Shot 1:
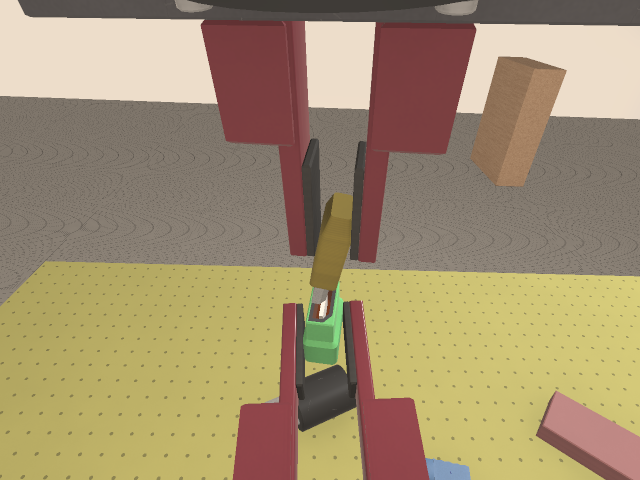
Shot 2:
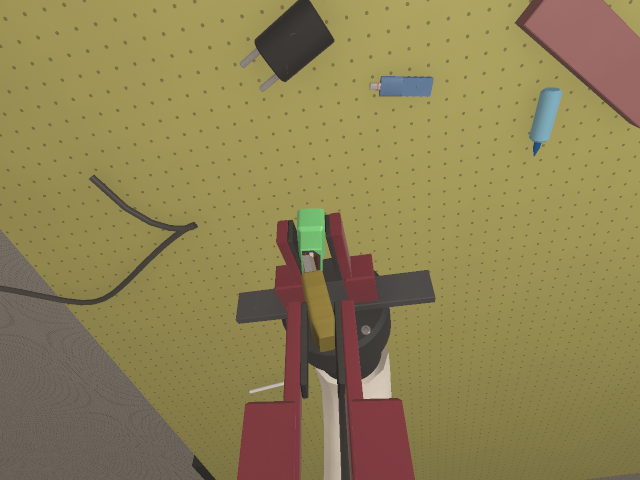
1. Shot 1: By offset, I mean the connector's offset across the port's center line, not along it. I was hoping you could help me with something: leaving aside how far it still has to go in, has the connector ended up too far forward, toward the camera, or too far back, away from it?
back
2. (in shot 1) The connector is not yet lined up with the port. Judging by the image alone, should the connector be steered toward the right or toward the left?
Toward the right
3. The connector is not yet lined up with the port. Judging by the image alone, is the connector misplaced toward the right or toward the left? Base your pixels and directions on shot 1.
Toward the left
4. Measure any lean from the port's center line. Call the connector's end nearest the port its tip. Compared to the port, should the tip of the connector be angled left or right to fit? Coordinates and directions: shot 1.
Right.
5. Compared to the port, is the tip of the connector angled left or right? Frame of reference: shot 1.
Left.
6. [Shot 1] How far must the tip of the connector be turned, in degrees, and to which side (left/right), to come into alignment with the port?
10 degrees, right
